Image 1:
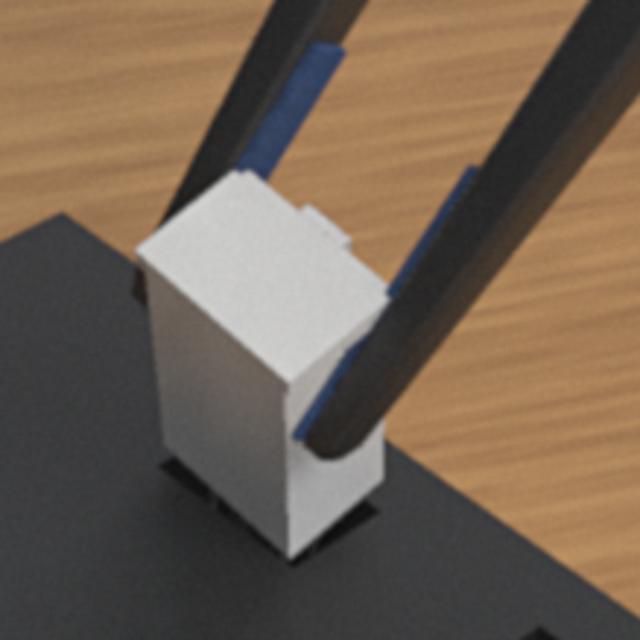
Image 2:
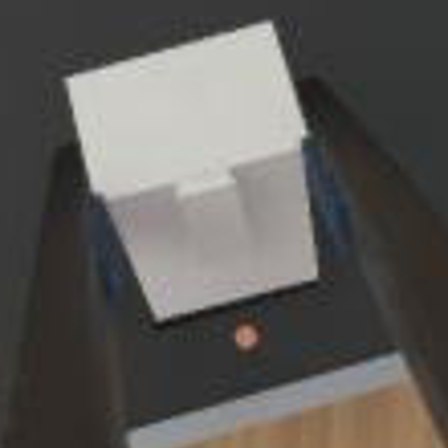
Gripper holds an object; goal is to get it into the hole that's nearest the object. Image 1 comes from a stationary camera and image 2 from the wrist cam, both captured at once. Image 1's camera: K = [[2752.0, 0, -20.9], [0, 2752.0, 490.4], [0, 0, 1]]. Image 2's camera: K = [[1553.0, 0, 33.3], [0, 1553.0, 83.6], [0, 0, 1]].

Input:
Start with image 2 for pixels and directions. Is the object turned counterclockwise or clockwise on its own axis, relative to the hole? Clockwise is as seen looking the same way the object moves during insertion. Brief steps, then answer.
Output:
Across its tip, its midline runs from (143, 268) to (302, 226)
Matched to the hole, that would run from (144, 272) to (301, 223)
So it's rolled about 3° clockwise
=> Clockwise

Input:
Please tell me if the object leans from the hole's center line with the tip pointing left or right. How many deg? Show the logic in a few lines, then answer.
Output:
Tip at (222, 247)
20 mm back along its center line: (198, 161)
If it were straight, that would be at (245, 236)
The difference has a component of 43.4 px left
At about 12.04 px/mm, that's 43.4 / 12.04 = 3.6 mm
Its tail end leans asin(3.6 / 20) = 10° that way, so its tip points right
=> Right, 10°

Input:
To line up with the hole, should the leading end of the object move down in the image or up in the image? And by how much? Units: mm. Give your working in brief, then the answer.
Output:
Tip at (222, 247), hole at (219, 250)
Gap along the axis ≈ 2.9 mm
Pushed straight in, it lands at (220, 249)
Its miss has a component of 1.4 px up in the image
Scale that way ≈ 10.35 px/mm
Offset = 1.4 / 10.35 = 0.1 mm
=> Down, 0.1 mm

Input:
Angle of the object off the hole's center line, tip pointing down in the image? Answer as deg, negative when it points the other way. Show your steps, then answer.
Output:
Tip at (222, 247)
20 mm back along its center line: (198, 161)
If it were straight, that would be at (245, 236)
The difference has a component of 75.7 px up in the image
At about 12.0 px/mm, that's 75.7 / 12.0 = 6.3 mm
Its tail end leans asin(6.3 / 20) = 18° that way, so its tip points down in the image
=> +18
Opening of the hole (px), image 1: (269, 488)
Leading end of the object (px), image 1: (272, 463)
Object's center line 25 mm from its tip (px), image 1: (266, 305)
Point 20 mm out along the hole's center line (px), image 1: (308, 310)
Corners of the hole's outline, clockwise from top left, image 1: (156, 465), (245, 412), (382, 511), (293, 569)
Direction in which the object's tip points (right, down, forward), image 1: [0.11, 0.49, 0.86]
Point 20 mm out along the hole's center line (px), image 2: (240, 239)
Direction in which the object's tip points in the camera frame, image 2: [0.21, 0.45, 0.87]
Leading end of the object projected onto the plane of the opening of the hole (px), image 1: (267, 488)

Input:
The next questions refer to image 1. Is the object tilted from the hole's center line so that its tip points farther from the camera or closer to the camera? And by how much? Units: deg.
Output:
Farther, 20°
